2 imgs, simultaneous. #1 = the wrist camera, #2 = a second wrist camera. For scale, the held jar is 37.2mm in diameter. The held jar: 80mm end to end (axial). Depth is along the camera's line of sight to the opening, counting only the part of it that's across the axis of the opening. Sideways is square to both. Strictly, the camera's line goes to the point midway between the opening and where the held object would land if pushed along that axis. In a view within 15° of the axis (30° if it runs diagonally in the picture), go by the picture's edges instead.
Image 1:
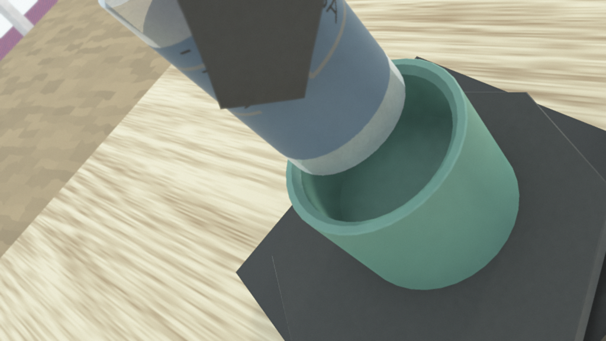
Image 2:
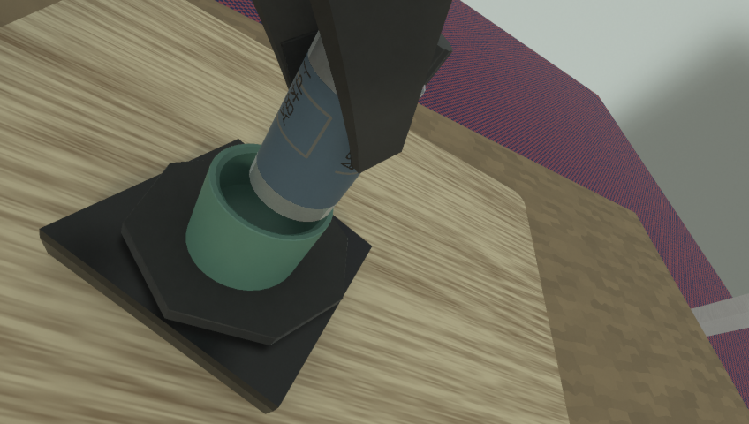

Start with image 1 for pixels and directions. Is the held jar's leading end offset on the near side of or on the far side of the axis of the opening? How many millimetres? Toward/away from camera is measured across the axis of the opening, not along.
far side, 6 mm
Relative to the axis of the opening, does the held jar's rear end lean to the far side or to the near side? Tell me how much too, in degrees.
far side, 1°
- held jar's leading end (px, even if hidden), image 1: (346, 118)
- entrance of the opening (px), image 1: (366, 140)
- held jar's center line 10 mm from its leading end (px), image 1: (325, 97)
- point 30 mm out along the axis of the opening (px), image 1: (303, 73)
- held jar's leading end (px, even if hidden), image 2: (292, 189)
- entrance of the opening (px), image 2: (277, 188)
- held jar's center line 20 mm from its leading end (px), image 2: (313, 156)
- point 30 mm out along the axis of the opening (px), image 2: (306, 136)
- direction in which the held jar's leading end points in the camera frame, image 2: [-0.55, 0.61, 0.57]
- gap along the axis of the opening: 6 mm
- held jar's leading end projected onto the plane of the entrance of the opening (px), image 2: (286, 197)
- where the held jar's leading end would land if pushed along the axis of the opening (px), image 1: (356, 129)
